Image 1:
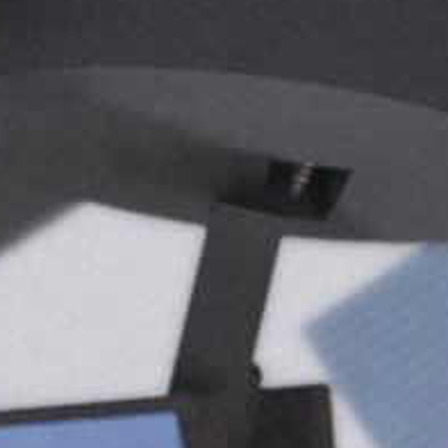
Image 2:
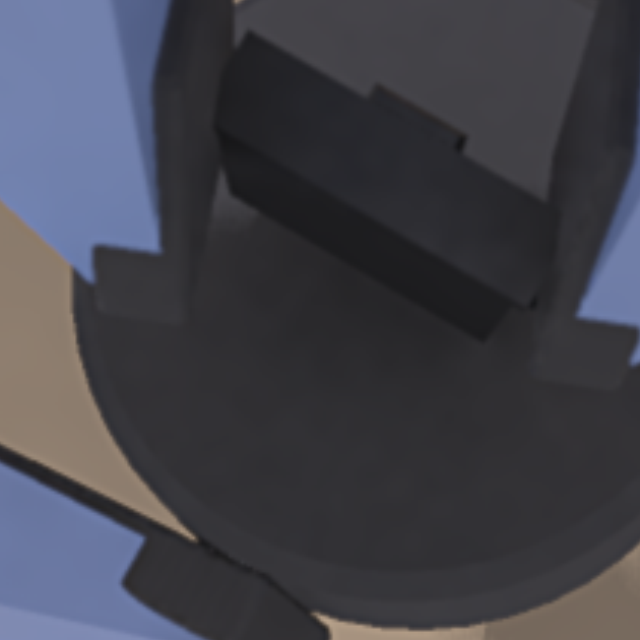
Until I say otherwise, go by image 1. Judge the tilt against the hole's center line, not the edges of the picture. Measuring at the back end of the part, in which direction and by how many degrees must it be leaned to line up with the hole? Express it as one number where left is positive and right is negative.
-6°
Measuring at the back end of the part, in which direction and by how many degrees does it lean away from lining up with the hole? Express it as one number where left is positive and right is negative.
+6°
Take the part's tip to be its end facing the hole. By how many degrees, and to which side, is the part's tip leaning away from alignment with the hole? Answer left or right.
6 degrees, right
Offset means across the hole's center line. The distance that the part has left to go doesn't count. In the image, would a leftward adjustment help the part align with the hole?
No
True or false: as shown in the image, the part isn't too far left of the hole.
False
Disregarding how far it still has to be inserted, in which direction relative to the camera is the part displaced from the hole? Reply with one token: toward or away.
toward
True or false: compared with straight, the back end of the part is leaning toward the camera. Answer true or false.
false
